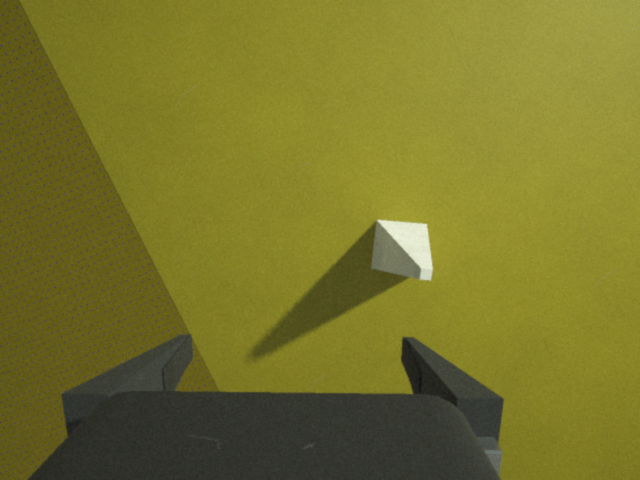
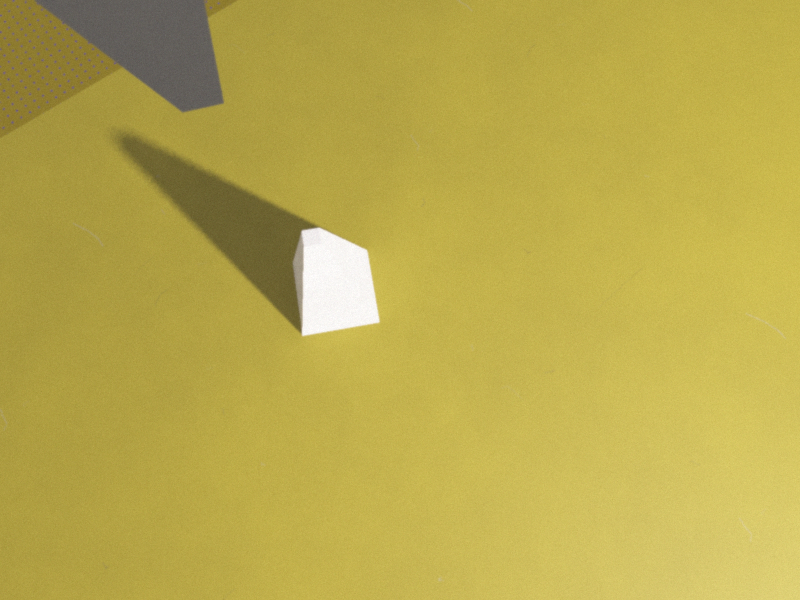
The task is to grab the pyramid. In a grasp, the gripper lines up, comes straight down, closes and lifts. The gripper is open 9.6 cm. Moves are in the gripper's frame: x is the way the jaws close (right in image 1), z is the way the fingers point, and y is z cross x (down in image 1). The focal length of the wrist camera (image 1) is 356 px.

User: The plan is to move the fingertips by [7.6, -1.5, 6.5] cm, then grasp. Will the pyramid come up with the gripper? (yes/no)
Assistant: yes
